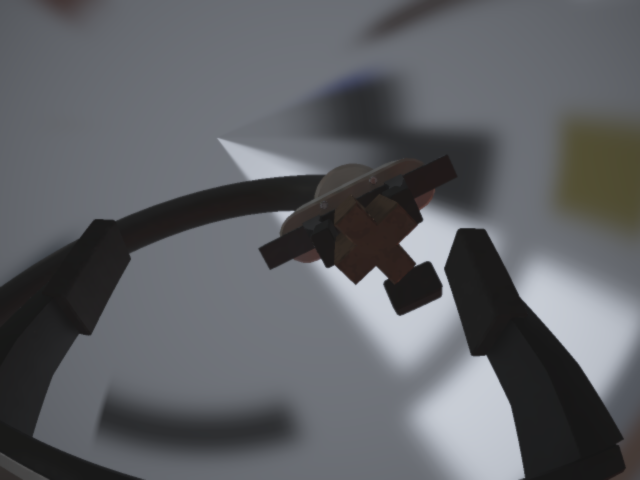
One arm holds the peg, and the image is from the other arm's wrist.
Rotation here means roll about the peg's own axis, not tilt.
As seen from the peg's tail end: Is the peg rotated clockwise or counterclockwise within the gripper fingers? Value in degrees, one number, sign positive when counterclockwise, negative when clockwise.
-19
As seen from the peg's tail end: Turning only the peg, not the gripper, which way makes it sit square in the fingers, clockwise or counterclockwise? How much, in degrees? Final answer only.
counterclockwise, 19 deg
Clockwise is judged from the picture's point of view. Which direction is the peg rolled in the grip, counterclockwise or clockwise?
counterclockwise
